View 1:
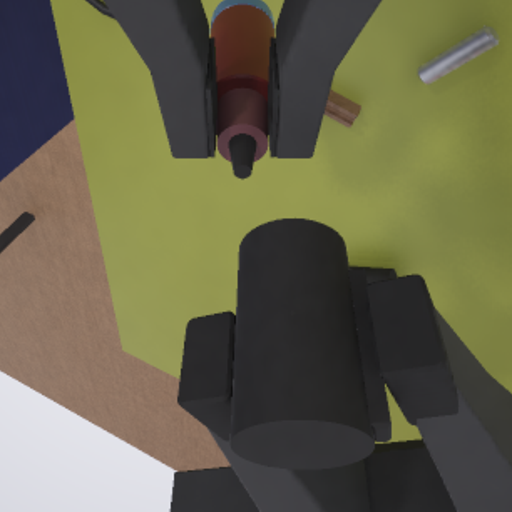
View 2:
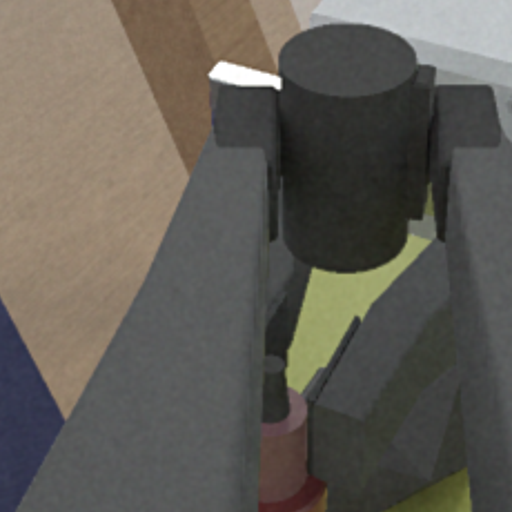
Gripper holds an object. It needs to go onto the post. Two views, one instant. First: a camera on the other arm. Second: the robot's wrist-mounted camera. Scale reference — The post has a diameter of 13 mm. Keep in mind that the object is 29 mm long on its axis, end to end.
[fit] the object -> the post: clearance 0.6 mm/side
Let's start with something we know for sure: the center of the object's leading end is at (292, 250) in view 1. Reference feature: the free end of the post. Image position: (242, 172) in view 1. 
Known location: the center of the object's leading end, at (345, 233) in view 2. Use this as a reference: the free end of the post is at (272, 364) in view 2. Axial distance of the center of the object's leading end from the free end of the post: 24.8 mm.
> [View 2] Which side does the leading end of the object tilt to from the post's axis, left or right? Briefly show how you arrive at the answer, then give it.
Leading end at (345, 233)
20 mm back along its center line: (346, 117)
If it were straight, that would be at (355, 113)
The difference has a component of 8.5 px left
At about 7.5 px/mm, that's 8.5 / 7.5 = 1.1 mm
Its tail end leans asin(1.1 / 20) = 3° that way, so its leading end points right
Answer: right
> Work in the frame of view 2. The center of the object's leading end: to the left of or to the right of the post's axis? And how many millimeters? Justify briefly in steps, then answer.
Leading end at (345, 233), post at (272, 364)
Gap along the axis ≈ 24.8 mm
Pushed straight on, it lands at (333, 363)
Its miss has a component of 61.7 px right
Scale that way ≈ 6.58 px/mm
Offset = 61.7 / 6.58 = 9.4 mm
Answer: right, 9.4 mm
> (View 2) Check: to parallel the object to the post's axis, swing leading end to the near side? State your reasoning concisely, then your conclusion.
Leading end at (345, 233)
20 mm back along its center line: (346, 117)
If it were straight, that would be at (355, 113)
The difference has a component of 4.2 px to the near side
At about 3.92 px/mm, that's 4.2 / 3.92 = 1.1 mm
Its tail end leans asin(1.1 / 20) = 3° that way, so its leading end points to the far side
Answer: yes
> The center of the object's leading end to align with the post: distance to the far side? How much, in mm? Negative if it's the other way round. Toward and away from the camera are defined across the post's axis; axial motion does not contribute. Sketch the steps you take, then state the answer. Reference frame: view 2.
View 2: leading end at (345, 233), post at (272, 364)
View 1: leading end at (292, 250), post at (242, 172)
Let g be the gap along the axis, d the offset away from view 2's camera, and s the offset to the right in view 2
s ≈ 9.4 mm
In view 2 it looks 18.8 mm out along the axis: 0.74 g + 0.68 d - 0.02 s = 18.8
In view 1 it looks 13.2 mm out along the axis: 0.67 g - 0.69 d - 0.27 s = 13.2
Solving: g = 24.6 mm, d = 1.1 mm
Answer: -1.1
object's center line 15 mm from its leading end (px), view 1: (296, 336)
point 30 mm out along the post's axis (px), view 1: (242, 293)
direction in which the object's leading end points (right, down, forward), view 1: [0.03, -0.65, 0.75]
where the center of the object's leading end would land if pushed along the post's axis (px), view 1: (282, 156)
